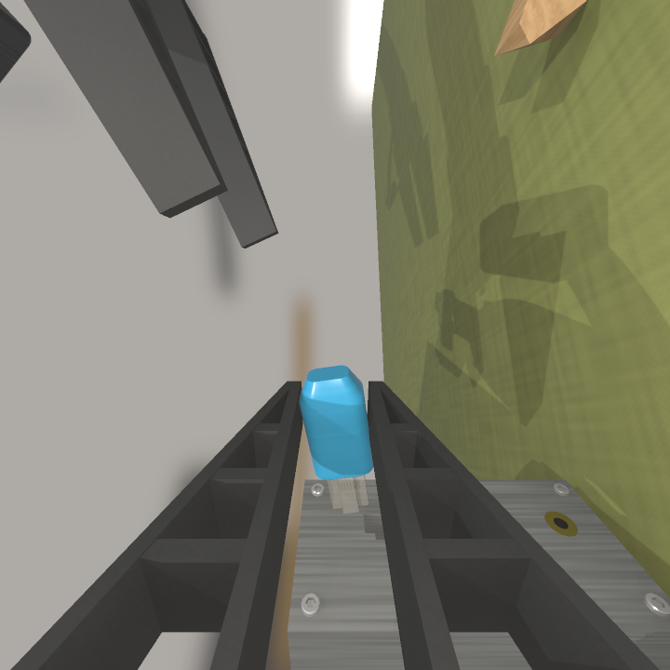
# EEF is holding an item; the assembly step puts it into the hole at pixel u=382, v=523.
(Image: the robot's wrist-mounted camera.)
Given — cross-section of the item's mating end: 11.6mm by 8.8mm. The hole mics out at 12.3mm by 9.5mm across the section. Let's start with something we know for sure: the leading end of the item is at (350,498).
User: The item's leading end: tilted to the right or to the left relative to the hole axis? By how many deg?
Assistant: right, 9°
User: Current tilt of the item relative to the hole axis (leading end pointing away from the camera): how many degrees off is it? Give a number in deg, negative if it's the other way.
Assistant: 1
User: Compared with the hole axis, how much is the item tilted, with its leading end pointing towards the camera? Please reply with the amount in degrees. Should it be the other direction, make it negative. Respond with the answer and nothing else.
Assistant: -1
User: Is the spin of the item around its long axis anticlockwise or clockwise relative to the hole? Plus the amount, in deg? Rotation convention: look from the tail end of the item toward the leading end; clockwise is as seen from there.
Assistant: 0°
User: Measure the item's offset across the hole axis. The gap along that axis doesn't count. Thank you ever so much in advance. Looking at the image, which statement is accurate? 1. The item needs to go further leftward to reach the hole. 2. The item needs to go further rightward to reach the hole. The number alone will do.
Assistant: 2
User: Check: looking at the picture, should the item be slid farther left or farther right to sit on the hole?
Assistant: Farther right
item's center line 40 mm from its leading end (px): (331,396)
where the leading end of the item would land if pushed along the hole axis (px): (349,521)
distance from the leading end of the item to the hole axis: 11 mm
